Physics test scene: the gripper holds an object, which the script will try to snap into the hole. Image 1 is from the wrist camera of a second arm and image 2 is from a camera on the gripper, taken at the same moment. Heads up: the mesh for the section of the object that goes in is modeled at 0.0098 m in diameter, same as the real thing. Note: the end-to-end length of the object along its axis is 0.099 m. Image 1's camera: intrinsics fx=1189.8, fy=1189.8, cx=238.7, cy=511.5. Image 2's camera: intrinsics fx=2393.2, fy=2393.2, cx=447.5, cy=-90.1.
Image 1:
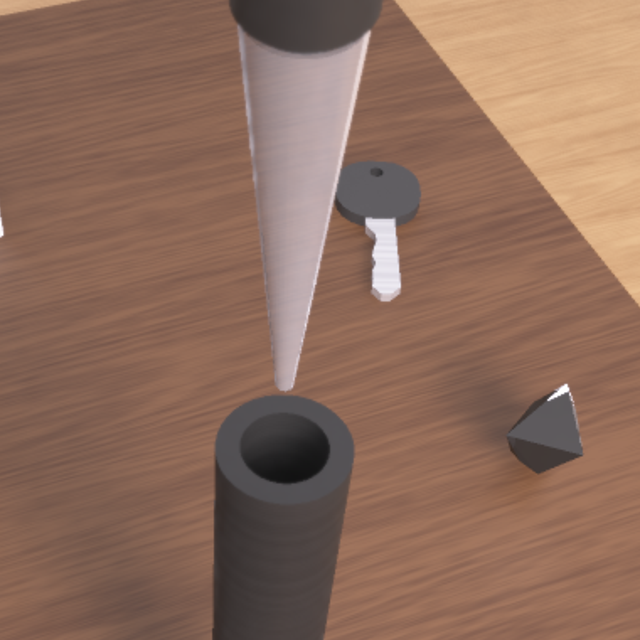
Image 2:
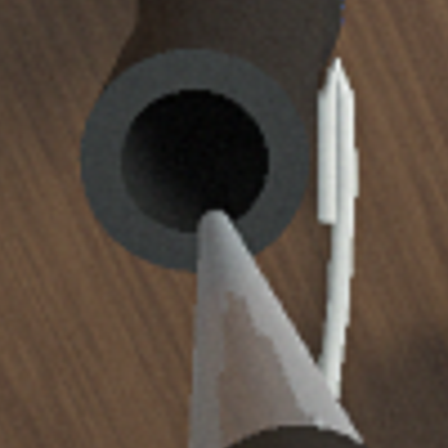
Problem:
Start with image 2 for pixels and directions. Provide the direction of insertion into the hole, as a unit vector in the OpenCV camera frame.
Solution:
[-0.03, -0.15, 0.99]
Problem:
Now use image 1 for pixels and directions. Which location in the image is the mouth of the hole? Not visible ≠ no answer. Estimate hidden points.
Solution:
(284, 447)
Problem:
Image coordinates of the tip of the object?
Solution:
(284, 383)
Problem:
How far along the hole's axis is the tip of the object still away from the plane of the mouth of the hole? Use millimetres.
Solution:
14.0 mm
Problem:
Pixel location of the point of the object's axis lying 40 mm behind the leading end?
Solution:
(300, 95)
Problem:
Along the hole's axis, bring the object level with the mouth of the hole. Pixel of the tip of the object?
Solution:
(277, 463)
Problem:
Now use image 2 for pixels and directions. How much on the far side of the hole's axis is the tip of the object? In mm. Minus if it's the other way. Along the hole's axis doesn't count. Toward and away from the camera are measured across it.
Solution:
+0.1
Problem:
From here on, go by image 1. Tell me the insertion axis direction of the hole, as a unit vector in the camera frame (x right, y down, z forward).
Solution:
[-0.02, 0.58, 0.82]
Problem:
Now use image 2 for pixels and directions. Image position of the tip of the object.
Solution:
(214, 225)
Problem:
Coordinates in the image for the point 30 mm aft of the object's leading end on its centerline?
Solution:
(255, 389)
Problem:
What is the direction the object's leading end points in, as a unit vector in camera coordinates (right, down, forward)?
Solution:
[-0.17, -0.17, 0.97]
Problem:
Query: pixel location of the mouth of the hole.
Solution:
(194, 161)
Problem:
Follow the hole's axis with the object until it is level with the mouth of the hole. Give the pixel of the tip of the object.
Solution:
(227, 171)
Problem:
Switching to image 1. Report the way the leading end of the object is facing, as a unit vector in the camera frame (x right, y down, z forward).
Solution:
[0.00, 0.46, 0.89]
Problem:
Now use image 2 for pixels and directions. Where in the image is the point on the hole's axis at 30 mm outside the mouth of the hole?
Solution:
(157, 288)
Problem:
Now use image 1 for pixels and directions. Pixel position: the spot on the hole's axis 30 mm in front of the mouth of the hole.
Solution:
(302, 255)
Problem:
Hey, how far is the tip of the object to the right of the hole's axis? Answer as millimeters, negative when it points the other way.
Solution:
-0.7
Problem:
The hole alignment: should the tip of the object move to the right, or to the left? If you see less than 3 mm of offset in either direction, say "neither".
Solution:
neither
